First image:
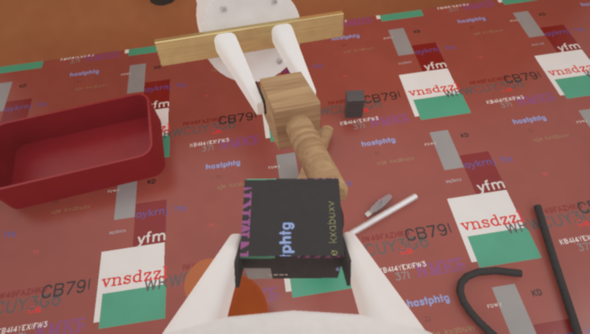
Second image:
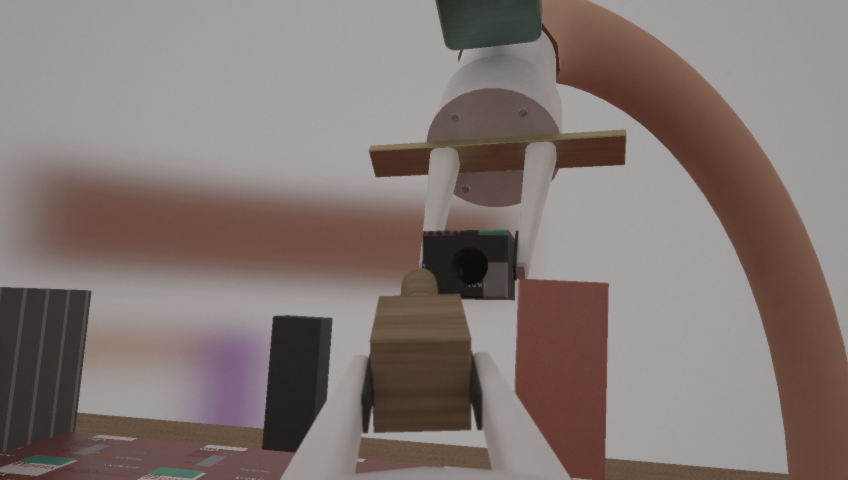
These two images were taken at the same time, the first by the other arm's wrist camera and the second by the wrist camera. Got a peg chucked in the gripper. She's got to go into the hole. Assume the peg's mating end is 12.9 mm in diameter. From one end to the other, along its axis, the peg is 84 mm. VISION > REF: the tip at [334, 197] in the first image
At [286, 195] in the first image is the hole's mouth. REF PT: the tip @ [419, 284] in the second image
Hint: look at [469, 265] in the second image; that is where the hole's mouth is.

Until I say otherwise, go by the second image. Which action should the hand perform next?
Tilt the peg's tail end 15° left and 19° up in the image, pivoting on its tip. Move the peg 18 mm right and 6 mm up in the image. Then push it straight in.
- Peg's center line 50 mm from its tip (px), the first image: [298, 126]
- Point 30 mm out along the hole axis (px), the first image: [286, 129]
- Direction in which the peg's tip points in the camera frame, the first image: [0.27, 0.62, -0.74]
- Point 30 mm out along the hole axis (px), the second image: [452, 258]
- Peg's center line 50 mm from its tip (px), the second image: [420, 332]
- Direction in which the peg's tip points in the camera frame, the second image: [-0.01, -0.20, 0.98]
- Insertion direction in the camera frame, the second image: [0.25, 0.12, 0.96]
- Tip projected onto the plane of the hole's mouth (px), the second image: [420, 284]
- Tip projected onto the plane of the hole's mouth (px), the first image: [334, 202]
